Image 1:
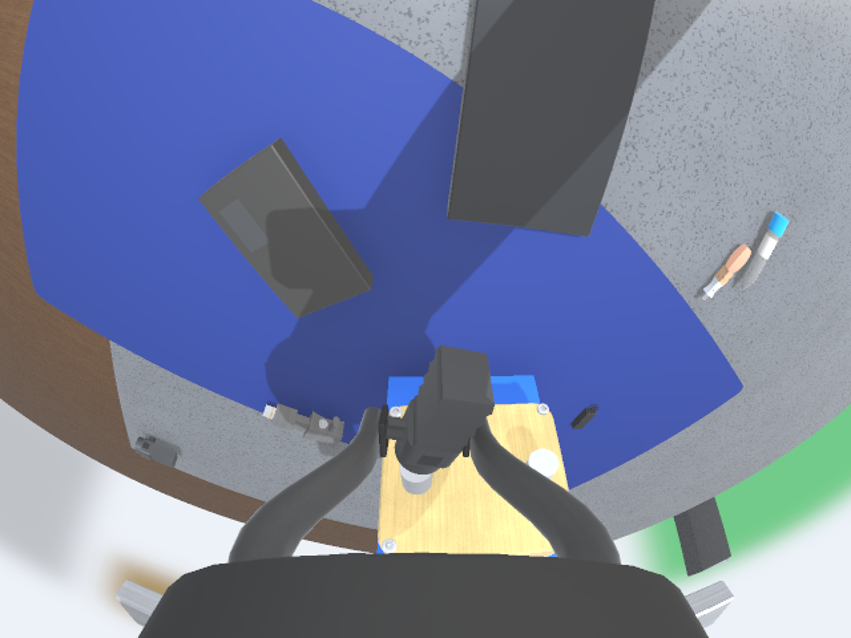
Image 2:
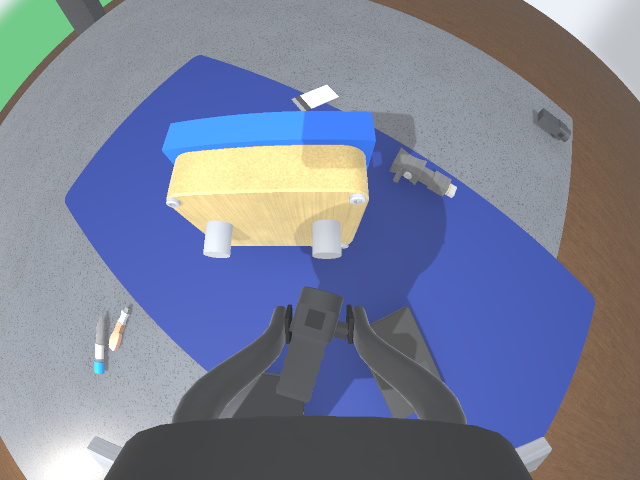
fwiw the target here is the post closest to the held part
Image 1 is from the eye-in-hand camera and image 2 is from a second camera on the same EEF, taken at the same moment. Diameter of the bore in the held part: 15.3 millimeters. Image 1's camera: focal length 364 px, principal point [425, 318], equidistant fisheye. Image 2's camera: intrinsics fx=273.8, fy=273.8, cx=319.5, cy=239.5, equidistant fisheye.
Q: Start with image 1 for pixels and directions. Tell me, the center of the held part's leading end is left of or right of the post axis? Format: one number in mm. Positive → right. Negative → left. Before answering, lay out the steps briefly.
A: Leading end at [420, 451], post at [416, 467]
Gap along the axis ≈ 17.9 mm
Pushed straight on, it lands at [420, 468]
Its miss has a component of 4.3 px right
Scale that way ≈ 2.35 px/mm
Offset = 4.3 / 2.35 = 1.8 mm
Final answer: 1.8
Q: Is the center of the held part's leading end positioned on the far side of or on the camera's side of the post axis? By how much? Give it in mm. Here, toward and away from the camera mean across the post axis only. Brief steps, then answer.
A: Image 1: leading end at [420, 451], post at [416, 467]
Image 2: leading end at [323, 292], post at [326, 255]
Let g be the gap along the axis, d the offset away from image 1's camera, and s the offset to the right in image 1
s ≈ 1.8 mm
In image 1 it looks 6.4 mm out along the axis: 0.39 g + 0.92 d - 0.01 s = 6.4
In image 2 it looks 17.3 mm out along the axis: 0.97 g + 0.23 d = 17.3
Solving: g = 18.0 mm, d = -0.6 mm
Final answer: 0.6 mm to the camera's side
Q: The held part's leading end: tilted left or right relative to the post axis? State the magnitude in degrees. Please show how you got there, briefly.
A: Leading end at [420, 451]
50 mm back along its center line: [466, 374]
If it were straight, that would be at [418, 371]
The difference has a component of 48.6 px right
At about 3.6 px/mm, that's 48.6 / 3.6 = 13.5 mm
Its rear end leans asin(13.5 / 50) = 16° that way, so its leading end points left
Final answer: 16° left
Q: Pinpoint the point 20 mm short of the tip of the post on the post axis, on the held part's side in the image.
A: [415, 447]
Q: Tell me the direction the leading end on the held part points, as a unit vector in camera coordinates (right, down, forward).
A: [-0.27, 0.70, 0.66]
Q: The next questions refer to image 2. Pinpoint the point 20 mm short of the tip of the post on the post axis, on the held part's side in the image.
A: [327, 296]
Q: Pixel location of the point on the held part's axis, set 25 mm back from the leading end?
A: [308, 343]
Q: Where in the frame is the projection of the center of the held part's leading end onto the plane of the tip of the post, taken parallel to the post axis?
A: [323, 255]
